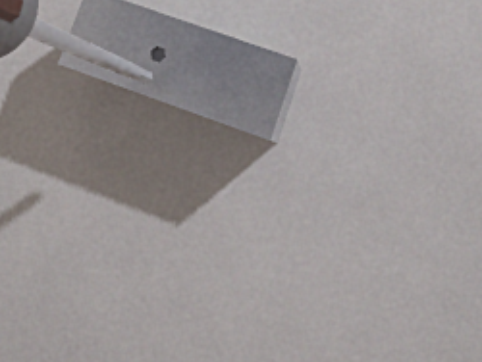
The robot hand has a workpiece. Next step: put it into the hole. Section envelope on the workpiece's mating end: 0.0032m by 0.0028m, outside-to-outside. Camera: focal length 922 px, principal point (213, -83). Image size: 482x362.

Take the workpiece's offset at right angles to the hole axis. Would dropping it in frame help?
No
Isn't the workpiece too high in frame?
No
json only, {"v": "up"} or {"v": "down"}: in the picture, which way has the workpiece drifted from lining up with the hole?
{"v": "down"}
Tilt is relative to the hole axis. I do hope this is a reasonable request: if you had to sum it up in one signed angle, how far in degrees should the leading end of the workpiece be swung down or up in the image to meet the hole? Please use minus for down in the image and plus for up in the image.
+2°
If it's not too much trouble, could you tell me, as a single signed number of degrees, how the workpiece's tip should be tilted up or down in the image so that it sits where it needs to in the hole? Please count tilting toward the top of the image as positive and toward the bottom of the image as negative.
+2°
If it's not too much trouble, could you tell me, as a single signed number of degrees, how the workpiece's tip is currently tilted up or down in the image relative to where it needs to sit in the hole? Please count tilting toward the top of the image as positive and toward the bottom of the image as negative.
-2°
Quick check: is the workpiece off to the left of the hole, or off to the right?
It's off to the left.
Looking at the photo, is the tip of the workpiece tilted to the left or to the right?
To the right.
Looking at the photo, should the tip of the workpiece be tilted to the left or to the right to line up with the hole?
To the left.
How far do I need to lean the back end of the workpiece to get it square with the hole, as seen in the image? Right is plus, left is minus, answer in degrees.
4°
